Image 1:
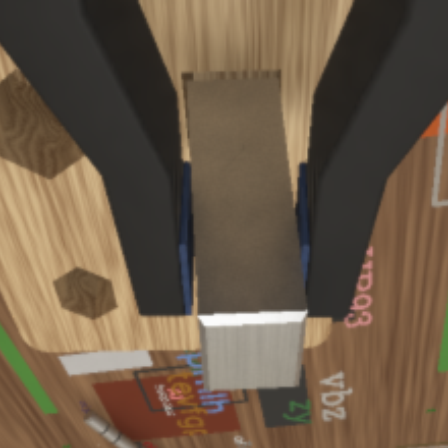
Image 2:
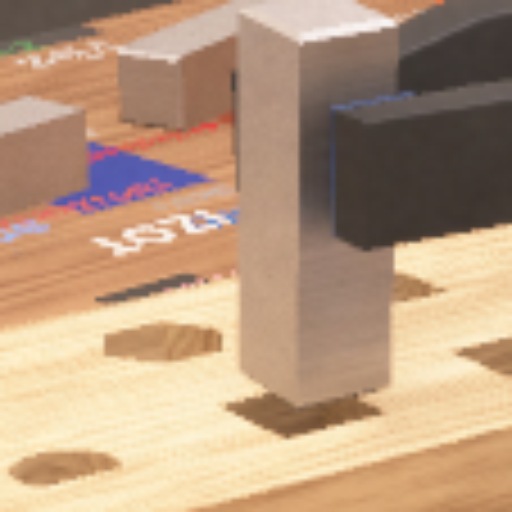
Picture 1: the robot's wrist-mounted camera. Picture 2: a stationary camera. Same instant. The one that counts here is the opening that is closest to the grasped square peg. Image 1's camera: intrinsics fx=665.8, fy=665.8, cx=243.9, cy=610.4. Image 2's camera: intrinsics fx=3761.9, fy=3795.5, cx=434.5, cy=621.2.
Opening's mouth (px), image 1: [233, 123]
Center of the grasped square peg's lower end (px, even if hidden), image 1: [232, 123]
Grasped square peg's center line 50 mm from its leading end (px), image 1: [247, 300]
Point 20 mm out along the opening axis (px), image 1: [232, 186]
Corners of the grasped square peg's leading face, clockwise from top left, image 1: [192, 83], [271, 80], [268, 159], [197, 162]
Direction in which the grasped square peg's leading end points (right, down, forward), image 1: [-0.06, -0.93, 0.36]
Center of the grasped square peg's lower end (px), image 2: [314, 384]
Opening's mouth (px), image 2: [302, 409]
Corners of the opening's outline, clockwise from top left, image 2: [217, 405], [319, 380], [388, 412], [285, 439]
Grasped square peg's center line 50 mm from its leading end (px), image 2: [317, 95]
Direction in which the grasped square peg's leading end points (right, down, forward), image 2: [-0.02, 0.90, 0.44]
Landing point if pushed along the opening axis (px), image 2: [314, 406]
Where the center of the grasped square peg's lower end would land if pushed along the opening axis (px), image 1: [232, 111]
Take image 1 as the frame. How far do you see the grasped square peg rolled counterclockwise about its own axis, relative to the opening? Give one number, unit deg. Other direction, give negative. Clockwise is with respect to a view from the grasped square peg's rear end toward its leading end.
-2
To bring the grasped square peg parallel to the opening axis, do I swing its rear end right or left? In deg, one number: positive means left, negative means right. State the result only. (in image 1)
4
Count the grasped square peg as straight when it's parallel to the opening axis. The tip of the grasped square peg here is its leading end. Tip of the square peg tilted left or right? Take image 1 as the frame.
Left
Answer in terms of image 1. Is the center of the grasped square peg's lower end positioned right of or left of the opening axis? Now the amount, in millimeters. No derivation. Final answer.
Left, 0.1 mm
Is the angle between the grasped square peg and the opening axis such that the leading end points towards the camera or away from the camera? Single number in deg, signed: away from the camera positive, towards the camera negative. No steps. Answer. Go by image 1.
0
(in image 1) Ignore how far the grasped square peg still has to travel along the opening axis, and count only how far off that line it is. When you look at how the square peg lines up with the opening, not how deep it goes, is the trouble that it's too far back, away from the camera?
No
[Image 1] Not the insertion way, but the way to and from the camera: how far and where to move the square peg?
2.4 mm farther from the camera
